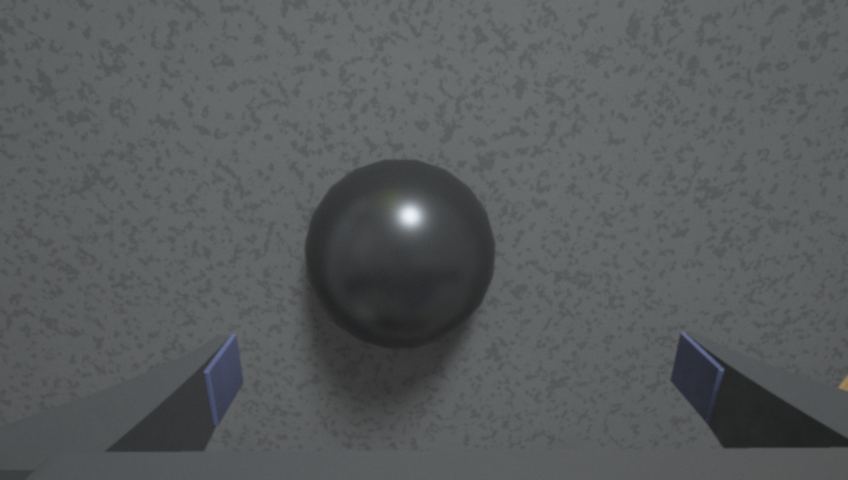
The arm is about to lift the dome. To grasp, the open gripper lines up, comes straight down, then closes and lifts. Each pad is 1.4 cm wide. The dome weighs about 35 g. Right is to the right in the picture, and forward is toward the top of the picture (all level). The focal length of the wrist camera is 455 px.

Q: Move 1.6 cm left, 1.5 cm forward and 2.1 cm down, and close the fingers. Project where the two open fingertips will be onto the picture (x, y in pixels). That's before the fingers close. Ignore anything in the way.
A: (203, 269) and (588, 269)

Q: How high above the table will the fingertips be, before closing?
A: 1.9 cm

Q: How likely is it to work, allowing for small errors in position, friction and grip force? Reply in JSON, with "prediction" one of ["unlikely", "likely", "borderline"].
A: {"prediction": "unlikely"}

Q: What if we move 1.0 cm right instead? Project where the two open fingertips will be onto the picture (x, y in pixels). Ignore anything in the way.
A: (282, 358) and (715, 356)

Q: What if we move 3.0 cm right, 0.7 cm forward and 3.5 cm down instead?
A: (372, 276) and (713, 276)

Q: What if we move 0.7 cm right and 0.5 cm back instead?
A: (270, 374) and (698, 373)
